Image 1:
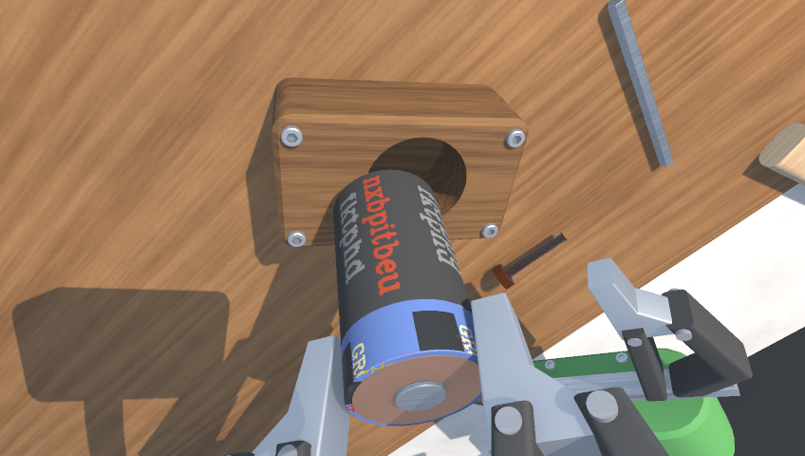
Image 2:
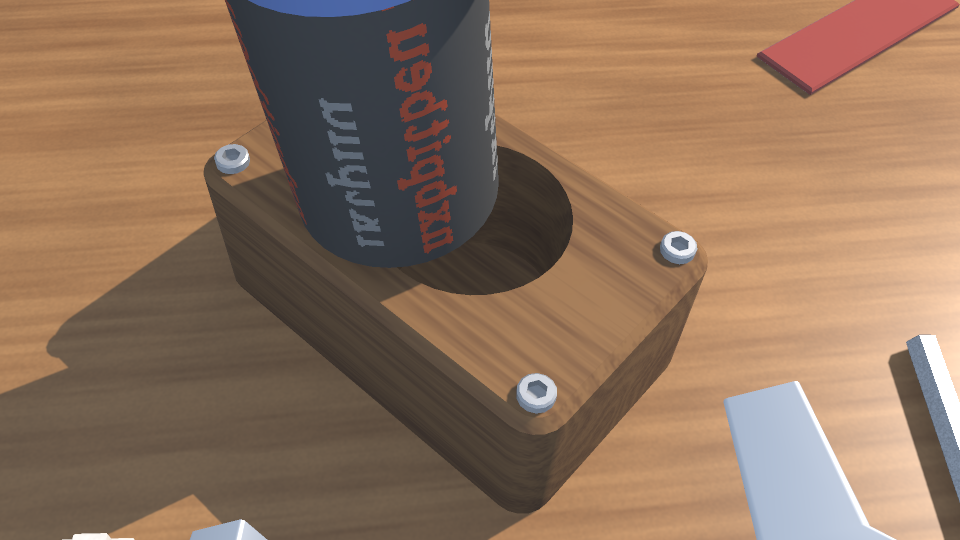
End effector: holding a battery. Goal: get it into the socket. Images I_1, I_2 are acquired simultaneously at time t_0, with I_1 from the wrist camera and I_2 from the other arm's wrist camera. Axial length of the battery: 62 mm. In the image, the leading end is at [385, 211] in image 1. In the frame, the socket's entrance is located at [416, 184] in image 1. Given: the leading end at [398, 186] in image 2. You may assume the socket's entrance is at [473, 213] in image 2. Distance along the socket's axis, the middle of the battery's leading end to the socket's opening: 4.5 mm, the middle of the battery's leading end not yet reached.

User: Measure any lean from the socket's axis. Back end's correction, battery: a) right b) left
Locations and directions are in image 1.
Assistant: a

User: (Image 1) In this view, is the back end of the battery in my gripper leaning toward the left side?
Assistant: Yes

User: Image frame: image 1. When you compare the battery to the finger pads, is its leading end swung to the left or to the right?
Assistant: left

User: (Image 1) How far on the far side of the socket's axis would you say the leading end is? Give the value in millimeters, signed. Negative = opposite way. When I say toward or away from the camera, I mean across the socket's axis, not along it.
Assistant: 2.6

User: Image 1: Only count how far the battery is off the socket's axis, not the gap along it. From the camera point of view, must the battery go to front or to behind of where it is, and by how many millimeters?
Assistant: To front, 2.6 mm

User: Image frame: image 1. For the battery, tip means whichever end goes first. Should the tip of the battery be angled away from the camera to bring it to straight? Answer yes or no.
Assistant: yes
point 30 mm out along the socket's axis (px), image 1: [441, 244]
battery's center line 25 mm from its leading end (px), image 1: [396, 270]
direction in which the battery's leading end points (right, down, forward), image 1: [-0.16, -0.67, 0.72]
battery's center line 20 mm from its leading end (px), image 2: [380, 97]
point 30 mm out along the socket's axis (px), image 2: [479, 73]
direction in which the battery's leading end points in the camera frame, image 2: [0.05, 0.57, 0.82]
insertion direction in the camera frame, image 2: [-0.03, 0.60, 0.80]
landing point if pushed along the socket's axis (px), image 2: [399, 204]
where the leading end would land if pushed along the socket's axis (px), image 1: [383, 203]
